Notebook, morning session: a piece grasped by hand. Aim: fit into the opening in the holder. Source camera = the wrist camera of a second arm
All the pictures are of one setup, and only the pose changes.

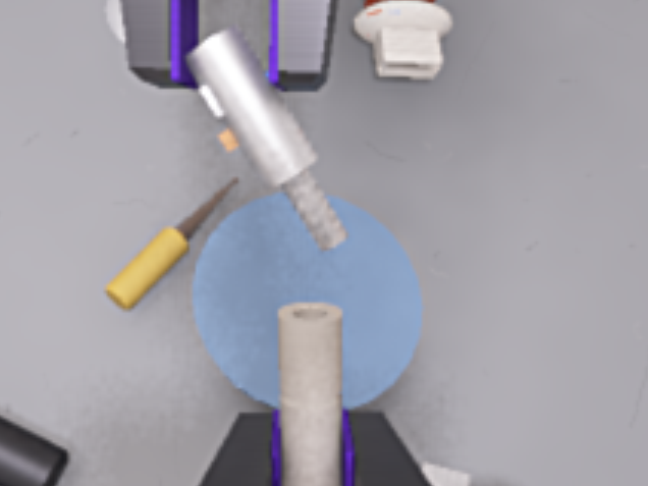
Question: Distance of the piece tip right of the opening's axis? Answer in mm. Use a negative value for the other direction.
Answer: 4
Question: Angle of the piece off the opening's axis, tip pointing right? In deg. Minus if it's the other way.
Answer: 31
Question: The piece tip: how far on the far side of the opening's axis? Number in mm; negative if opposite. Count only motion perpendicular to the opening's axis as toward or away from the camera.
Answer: -2
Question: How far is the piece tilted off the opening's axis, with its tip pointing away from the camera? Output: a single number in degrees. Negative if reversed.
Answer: -4
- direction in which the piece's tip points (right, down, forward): [0.52, 0.81, 0.26]

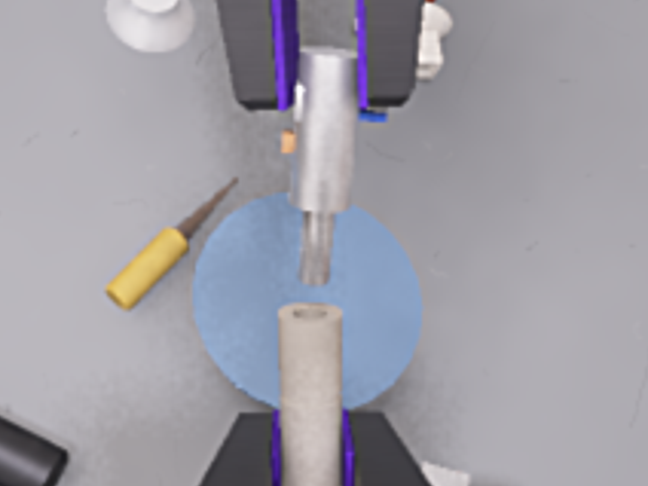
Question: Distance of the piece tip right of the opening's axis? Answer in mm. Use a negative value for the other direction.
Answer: 1
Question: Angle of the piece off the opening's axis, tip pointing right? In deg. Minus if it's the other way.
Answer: -5
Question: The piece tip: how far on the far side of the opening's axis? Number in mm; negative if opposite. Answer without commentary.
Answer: -2
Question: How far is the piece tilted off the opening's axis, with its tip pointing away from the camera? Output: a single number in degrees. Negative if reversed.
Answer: 3
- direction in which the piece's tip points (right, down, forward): [-0.09, 0.90, 0.42]

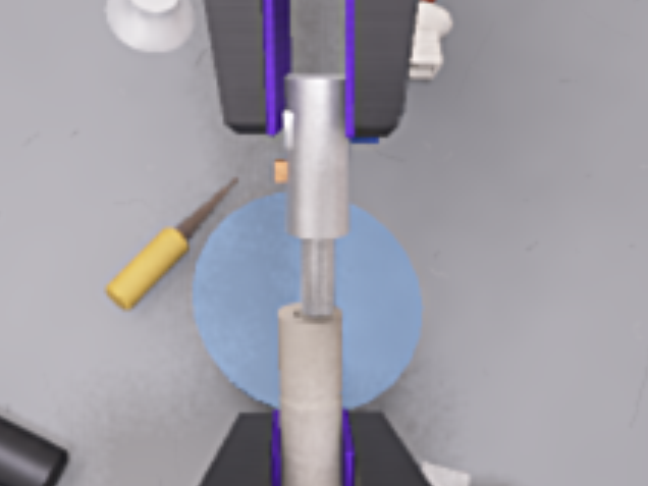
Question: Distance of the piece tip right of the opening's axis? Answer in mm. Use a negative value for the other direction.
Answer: 1
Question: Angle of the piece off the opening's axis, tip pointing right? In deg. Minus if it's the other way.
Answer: 0
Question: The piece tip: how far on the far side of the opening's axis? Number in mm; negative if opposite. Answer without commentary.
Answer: -7
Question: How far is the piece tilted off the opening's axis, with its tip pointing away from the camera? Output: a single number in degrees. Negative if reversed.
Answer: -2
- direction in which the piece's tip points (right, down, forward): [-0.01, 0.94, 0.35]

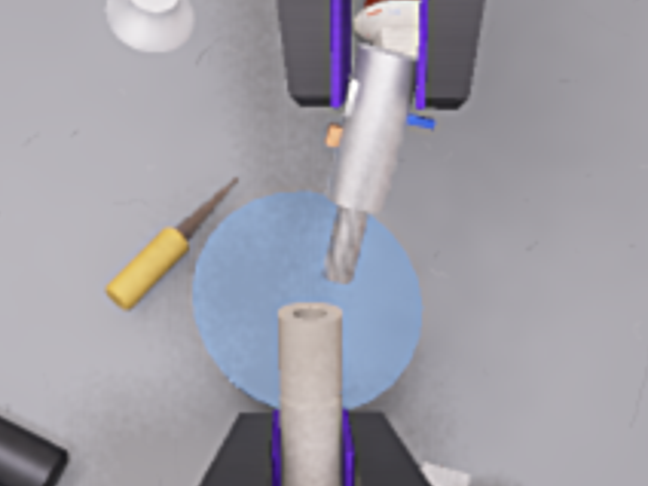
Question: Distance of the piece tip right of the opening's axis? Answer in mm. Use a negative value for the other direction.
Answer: 5
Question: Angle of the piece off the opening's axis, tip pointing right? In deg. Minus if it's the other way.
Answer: -12
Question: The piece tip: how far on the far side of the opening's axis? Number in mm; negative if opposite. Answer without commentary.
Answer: -3
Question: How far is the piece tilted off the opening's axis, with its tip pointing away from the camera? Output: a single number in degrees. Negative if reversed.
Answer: 2
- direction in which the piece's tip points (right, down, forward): [-0.22, 0.90, 0.39]

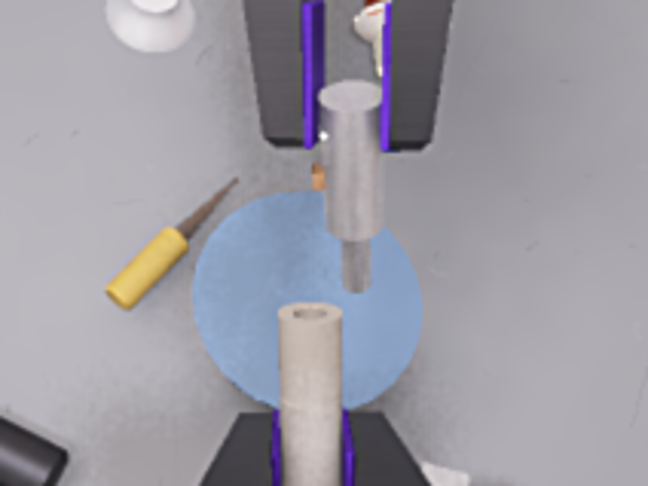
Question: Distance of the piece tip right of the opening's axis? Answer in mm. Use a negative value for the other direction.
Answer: 8
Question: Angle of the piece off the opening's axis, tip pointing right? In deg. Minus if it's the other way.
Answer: 2
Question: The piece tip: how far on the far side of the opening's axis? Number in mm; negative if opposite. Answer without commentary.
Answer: 8
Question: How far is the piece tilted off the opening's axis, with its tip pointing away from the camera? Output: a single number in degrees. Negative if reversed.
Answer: 20
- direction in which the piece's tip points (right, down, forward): [0.04, 0.74, 0.67]

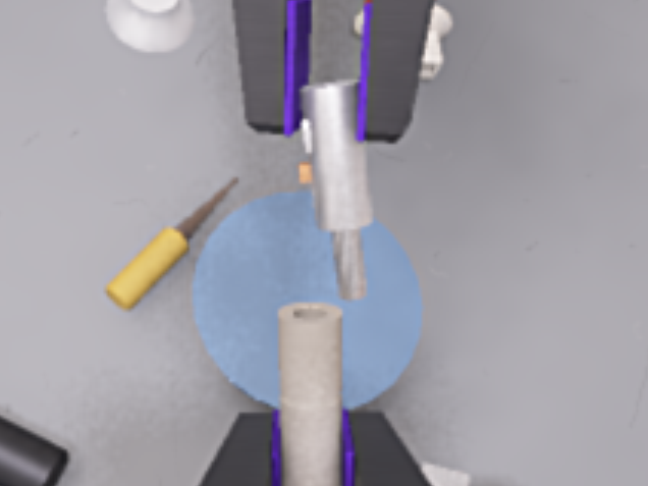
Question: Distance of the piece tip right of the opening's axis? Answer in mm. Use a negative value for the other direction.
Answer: 8
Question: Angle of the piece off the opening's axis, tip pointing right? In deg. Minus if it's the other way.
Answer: 7
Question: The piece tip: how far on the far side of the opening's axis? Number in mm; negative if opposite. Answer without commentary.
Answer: 8
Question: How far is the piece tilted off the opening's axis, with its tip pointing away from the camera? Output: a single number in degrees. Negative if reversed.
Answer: -2
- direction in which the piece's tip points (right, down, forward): [0.12, 0.93, 0.35]

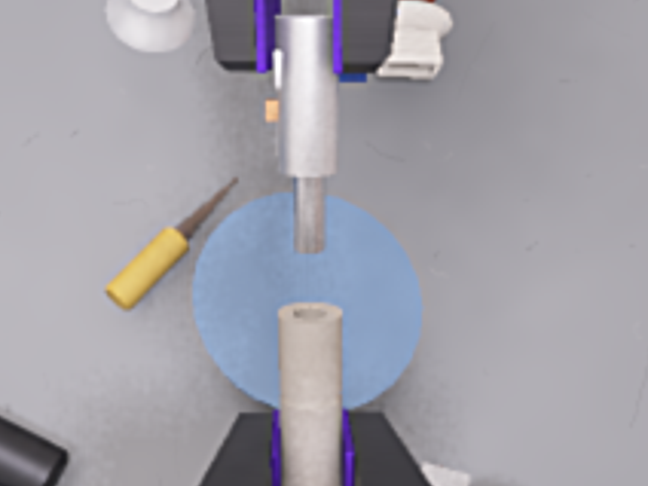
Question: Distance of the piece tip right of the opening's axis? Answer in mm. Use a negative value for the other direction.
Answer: 0
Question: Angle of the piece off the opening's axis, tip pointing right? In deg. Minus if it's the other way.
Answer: 0
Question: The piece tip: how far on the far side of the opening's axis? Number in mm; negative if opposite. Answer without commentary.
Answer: 0
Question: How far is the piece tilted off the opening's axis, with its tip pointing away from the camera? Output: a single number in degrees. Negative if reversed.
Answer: 0
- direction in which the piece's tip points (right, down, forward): [0.00, 0.93, 0.38]
